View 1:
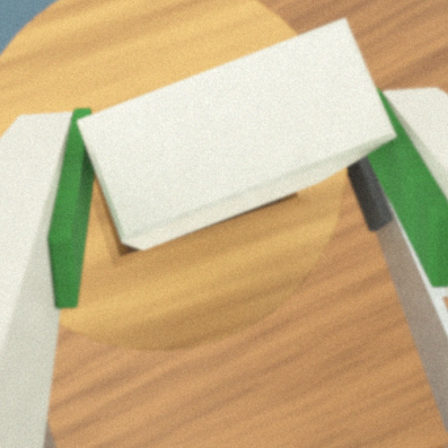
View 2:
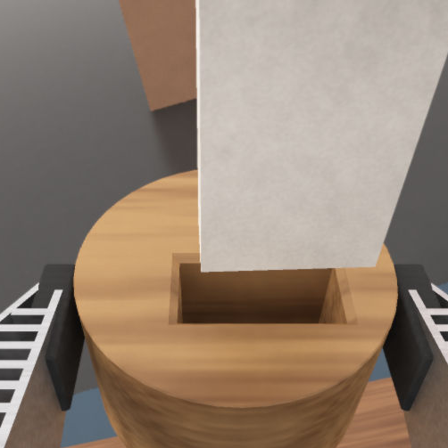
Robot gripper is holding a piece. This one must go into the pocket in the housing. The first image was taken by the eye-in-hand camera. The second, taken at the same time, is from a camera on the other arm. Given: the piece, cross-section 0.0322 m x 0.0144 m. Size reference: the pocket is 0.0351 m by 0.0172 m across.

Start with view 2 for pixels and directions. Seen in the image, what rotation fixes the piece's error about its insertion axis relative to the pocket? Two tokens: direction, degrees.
clockwise 2.3
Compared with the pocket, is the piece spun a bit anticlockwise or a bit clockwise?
anticlockwise
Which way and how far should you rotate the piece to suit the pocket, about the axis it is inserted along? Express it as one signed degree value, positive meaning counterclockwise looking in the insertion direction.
-2.3°
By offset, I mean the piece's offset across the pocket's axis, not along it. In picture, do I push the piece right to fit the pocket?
No
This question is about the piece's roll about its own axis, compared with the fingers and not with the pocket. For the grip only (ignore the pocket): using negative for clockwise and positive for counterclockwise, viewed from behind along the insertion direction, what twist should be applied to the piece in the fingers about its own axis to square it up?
-17.3°
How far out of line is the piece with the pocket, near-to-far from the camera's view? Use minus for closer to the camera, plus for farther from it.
-0.8 mm
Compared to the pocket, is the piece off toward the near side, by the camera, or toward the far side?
Toward the near side, 0.8 mm.
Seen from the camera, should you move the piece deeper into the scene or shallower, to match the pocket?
Deeper
